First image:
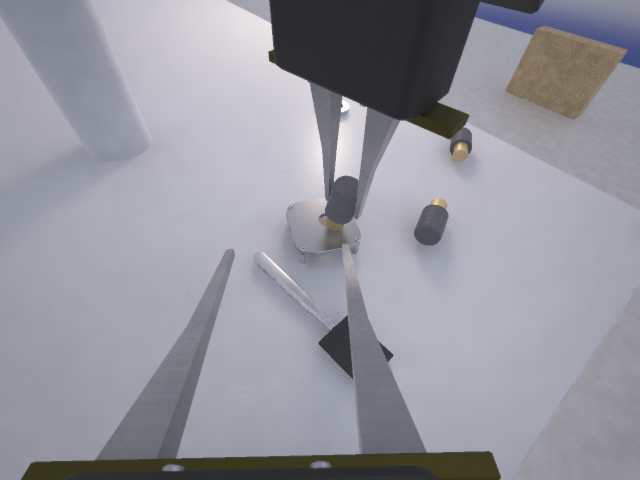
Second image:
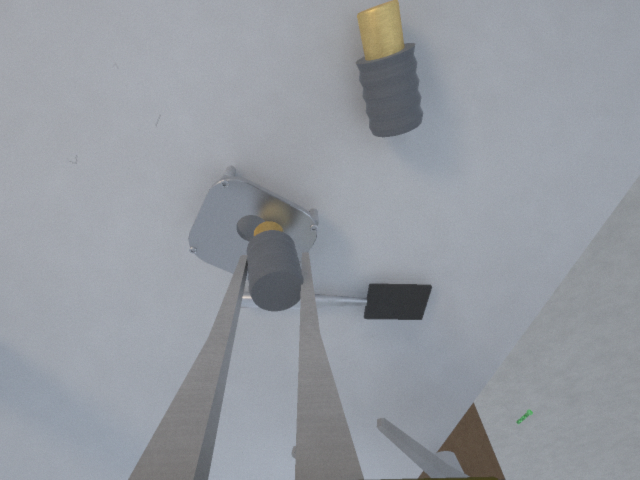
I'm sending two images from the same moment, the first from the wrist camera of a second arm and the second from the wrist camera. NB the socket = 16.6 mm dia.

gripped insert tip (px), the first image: (334, 224)
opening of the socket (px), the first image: (328, 219)
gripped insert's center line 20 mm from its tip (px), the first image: (340, 208)
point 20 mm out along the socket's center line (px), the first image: (330, 202)
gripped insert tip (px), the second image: (268, 233)
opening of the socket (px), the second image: (252, 228)
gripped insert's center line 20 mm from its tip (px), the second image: (272, 256)
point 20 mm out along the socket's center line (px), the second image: (246, 251)
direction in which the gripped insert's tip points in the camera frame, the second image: [-0.18, -0.56, 0.81]
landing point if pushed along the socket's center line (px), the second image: (269, 231)
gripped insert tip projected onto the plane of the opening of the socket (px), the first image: (334, 225)
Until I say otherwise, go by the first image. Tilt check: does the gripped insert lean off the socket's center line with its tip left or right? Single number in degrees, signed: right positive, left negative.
-8.7
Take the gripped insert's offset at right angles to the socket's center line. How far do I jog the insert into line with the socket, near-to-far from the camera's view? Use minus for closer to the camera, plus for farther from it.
+6 mm
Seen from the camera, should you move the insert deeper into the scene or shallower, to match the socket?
Deeper
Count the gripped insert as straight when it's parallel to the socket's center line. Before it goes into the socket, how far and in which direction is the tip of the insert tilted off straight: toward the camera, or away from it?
5.9° away from the camera
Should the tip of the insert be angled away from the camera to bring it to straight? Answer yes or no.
no
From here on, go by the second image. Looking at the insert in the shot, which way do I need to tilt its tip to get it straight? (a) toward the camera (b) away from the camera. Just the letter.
a
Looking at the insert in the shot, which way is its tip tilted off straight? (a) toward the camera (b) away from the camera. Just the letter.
b
